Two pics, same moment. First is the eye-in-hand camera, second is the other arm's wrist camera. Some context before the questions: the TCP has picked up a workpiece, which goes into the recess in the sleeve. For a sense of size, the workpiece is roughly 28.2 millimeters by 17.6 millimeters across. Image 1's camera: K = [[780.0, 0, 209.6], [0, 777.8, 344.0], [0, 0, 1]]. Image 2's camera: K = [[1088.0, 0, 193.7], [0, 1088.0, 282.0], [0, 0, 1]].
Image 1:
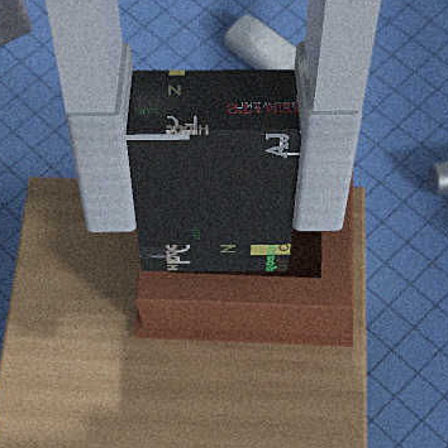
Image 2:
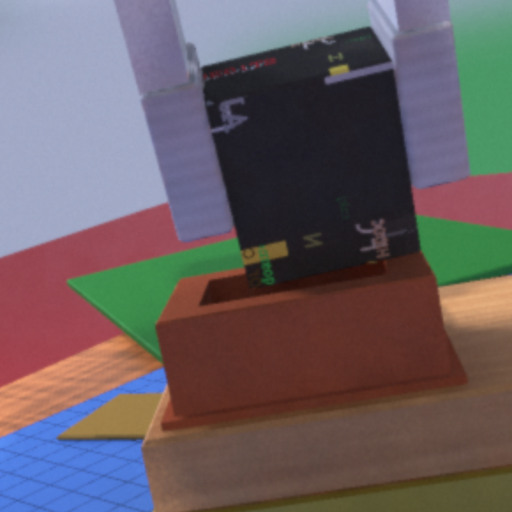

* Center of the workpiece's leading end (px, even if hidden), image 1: [214, 240]
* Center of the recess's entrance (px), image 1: [246, 230]
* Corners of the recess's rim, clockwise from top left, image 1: [176, 185], [322, 190], [321, 278], [168, 272]
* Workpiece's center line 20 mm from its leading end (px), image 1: [214, 161]
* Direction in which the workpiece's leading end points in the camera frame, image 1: [0.01, 0.61, 0.79]
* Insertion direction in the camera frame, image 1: [0.04, 0.33, 0.94]
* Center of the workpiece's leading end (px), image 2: [327, 247]
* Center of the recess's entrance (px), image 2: [293, 277]
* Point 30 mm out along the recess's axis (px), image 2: [260, 98]
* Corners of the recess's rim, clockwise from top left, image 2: [209, 280], [381, 249], [390, 273], [198, 306]
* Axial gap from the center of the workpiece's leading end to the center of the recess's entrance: 3.2 mm
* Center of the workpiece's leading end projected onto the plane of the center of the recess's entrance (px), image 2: [331, 265]
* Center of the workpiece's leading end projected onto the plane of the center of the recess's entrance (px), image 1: [214, 247]

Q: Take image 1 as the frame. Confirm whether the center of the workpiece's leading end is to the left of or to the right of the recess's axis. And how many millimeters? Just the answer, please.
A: Left, 6.6 mm

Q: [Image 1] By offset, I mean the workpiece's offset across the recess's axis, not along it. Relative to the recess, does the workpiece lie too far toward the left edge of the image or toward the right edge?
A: It lies too far toward the left edge.

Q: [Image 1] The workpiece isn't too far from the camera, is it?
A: No, it isn't.

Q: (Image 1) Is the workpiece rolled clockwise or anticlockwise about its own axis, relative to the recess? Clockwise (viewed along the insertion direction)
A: Anticlockwise

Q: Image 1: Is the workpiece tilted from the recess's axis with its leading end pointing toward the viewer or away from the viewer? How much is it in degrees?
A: Toward, 18 degrees

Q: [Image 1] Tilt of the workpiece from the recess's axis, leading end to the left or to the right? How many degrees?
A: Left, 2 degrees

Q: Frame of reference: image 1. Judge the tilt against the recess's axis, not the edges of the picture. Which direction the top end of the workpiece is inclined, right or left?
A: It is inclined to the right.

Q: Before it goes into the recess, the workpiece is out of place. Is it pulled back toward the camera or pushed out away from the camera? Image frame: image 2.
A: Pushed out

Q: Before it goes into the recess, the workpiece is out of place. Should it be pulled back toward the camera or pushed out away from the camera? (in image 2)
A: Pulled back
